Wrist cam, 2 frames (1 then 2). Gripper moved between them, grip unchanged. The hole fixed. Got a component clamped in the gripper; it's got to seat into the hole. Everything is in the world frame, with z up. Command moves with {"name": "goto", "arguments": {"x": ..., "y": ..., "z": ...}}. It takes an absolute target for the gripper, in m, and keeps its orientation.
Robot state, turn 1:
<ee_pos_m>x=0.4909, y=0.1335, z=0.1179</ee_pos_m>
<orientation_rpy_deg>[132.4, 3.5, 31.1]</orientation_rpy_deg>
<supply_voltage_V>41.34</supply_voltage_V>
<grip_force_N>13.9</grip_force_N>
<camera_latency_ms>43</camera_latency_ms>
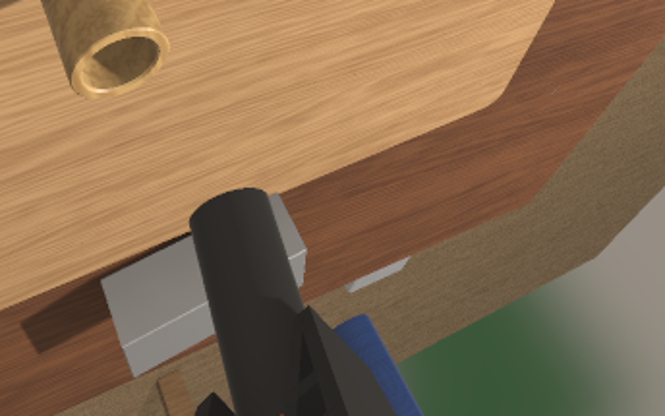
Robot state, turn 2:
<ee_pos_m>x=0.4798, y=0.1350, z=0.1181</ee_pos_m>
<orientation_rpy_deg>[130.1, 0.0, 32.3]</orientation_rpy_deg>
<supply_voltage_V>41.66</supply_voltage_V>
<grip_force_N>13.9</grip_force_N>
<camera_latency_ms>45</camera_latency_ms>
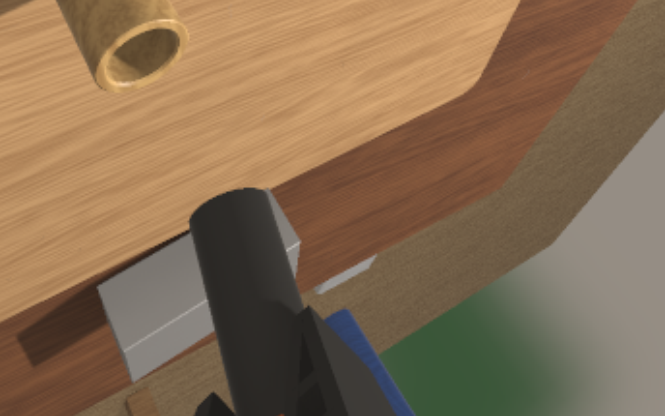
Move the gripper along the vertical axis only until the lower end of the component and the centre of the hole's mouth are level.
{"name": "goto", "arguments": {"x": 0.4798, "y": 0.1350, "z": 0.0764}}

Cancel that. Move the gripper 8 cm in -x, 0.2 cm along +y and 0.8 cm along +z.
{"name": "goto", "arguments": {"x": 0.3998, "y": 0.1370, "z": 0.1261}}
